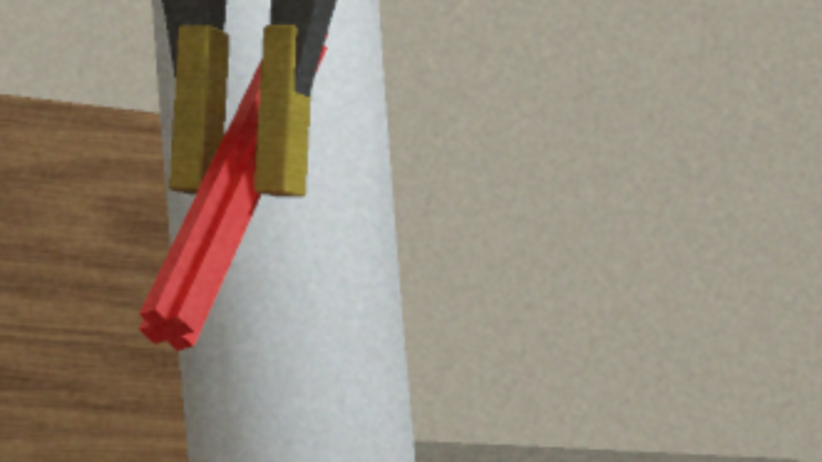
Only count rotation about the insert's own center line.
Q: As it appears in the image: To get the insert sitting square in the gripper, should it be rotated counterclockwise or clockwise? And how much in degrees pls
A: clockwise, 26 deg

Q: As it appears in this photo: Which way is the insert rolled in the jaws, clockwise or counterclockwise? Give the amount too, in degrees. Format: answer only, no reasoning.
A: counterclockwise, 26 deg

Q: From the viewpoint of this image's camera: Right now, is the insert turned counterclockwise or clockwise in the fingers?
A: counterclockwise

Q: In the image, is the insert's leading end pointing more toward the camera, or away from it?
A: toward

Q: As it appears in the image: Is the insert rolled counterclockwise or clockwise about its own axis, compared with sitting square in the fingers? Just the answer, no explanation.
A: counterclockwise
